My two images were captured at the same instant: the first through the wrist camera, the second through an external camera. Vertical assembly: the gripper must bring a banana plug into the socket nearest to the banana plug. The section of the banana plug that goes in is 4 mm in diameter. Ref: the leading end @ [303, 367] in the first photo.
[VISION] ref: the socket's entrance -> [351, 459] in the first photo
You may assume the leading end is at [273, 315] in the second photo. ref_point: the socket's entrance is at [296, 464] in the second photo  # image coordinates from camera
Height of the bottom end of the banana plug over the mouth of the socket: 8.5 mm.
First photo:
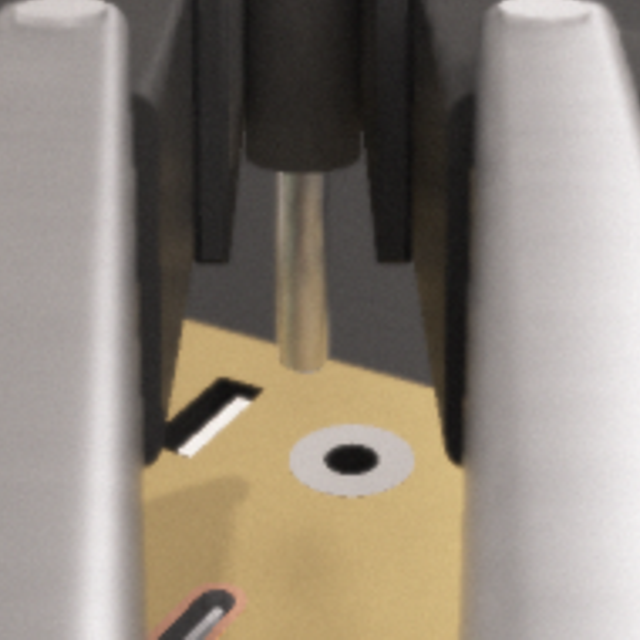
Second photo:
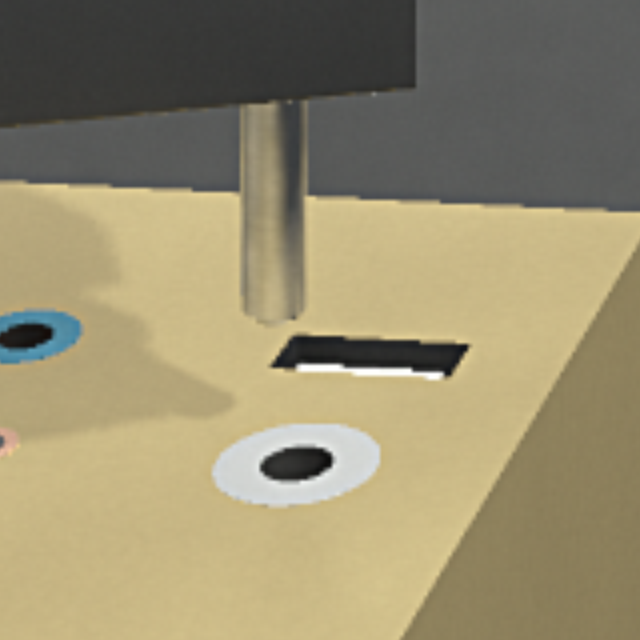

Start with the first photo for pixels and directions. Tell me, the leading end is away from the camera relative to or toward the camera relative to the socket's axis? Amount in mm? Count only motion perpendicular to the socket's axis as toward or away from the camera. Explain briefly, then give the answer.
The first photo: leading end at [303, 367], socket at [351, 459]
The second photo: leading end at [273, 315], socket at [296, 464]
Let g be the gap along the axis, d the offset away from the first photo's camera, and s the offset to the right in the first photo
s ≈ -3.8 mm
In the first photo it looks 7.2 mm out along the axis: 0.84 g + 0.54 d + 0.01 s = 7.2
In the second photo it looks -0.3 mm across the axis (right is positive): 0.99 d + 0.12 s = -0.3
Solving: g = 8.5 mm, d = 0.2 mm
=> 0.2 mm away
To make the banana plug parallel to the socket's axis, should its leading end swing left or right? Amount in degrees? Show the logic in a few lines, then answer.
Leading end at [303, 367]
30 mm back along its center line: [303, 8]
If it were straight, that would be at [295, 20]
The difference has a component of 7.2 px right
At about 12.74 px/mm, that's 7.2 / 12.74 = 0.6 mm
Its tail end leans asin(0.6 / 30) = 1° that way, so its leading end points left
=> 1° right
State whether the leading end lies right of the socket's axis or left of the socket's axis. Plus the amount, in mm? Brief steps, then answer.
Leading end at [303, 367], socket at [351, 459]
Gap along the axis ≈ 8.5 mm
Pushed straight in, it lands at [305, 459]
Its miss has a component of 46.6 px left
Scale that way ≈ 12.1 px/mm
Offset = 46.6 / 12.1 = 3.9 mm
=> 3.9 mm left
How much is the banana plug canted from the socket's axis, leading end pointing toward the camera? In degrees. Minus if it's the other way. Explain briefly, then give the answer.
If it were straight, the banana plug would be seen about 60° from end-on
It's seen about 66° from end-on
Its tail end leans 66 - 60 = 6° away from the camera, so its leading end points toward the camera
=> 6
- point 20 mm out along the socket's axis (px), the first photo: [348, 238]
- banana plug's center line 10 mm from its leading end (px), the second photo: [273, 168]
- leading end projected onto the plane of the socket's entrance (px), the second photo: [289, 435]
